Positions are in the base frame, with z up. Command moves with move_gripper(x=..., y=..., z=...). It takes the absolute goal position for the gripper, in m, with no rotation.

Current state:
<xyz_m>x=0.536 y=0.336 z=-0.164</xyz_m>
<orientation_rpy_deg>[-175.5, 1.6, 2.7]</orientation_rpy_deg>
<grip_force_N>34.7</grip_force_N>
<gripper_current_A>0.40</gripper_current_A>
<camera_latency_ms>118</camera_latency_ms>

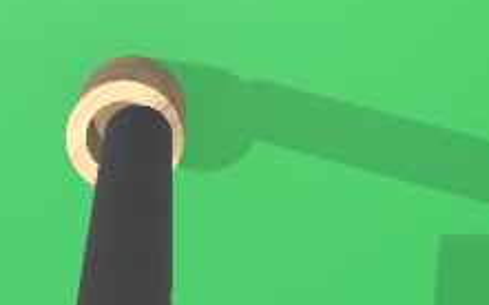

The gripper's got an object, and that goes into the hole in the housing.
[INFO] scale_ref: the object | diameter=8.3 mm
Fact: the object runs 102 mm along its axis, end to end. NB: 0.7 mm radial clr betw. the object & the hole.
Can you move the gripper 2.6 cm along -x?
move_gripper(x=0.510, y=0.336, z=-0.164)
